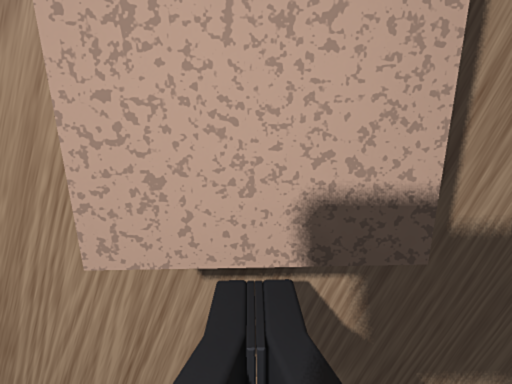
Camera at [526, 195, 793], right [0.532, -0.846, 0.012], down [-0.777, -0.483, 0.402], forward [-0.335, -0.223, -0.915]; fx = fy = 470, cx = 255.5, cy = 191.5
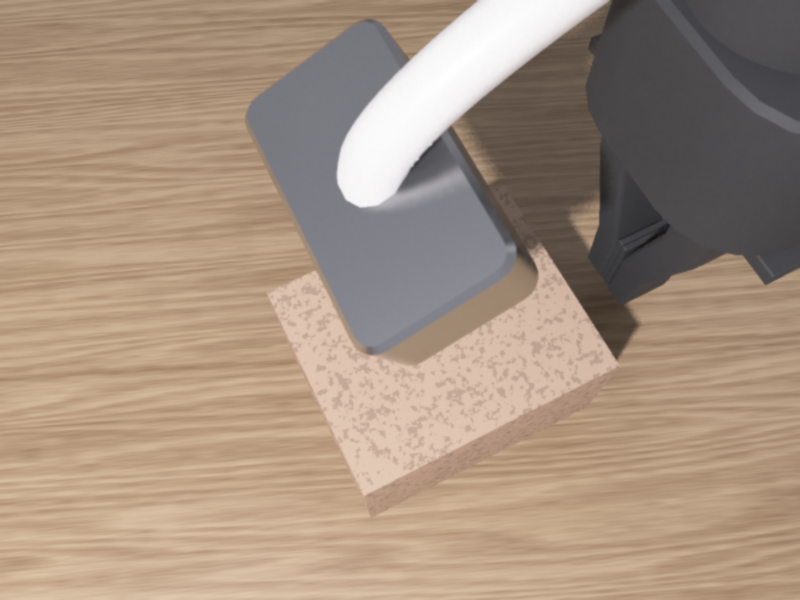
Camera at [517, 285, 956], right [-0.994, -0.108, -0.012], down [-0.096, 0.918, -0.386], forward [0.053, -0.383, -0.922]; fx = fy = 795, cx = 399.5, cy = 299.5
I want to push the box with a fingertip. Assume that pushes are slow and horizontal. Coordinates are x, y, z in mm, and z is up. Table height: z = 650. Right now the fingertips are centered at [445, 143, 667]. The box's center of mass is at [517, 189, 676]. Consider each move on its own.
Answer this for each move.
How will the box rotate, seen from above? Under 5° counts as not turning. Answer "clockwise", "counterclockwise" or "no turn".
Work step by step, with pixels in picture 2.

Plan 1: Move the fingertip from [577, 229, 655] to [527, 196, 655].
Center of mass: [436, 353]
Path: [266, 456] to [407, 384]
The line of the push goes through the center of mass.
That leaves almost no lever to turn it.
Answer: no turn

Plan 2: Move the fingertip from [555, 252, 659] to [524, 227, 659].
Center of mass: [436, 353]
Path: [314, 520] to [407, 461]
Looking along the push, its line passes 25 mm right of the center of mass.
Pushing on the right turns it counterclockwise.
Answer: counterclockwise

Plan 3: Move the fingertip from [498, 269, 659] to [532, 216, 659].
Center of mass: [436, 353]
Path: [468, 587] to [389, 430]
Looking along the push, its line passes 27 mm left of the center of mass.
Pushing on the left turns it clockwise.
Answer: clockwise

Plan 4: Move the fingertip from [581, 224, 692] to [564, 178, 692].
Center of mass: [436, 353]
Path: [239, 418] to [310, 297]
Looking along the push, its line passes 48 mm left of the center of mass.
Pushing on the left turns it clockwise.
Answer: clockwise

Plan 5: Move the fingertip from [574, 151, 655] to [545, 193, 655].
Center of mass: [436, 353]
Path: [307, 269] to [362, 372]
Looking along the push, its line passes 26 mm right of the center of mass.
Pushing on the right turns it counterclockwise.
Answer: counterclockwise

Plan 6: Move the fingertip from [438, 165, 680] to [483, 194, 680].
Center of mass: [436, 353]
Path: [653, 309] to [529, 371]
Looking along the push, its line passes 23 mm left of the center of mass.
Pushing on the left turns it clockwise.
Answer: clockwise
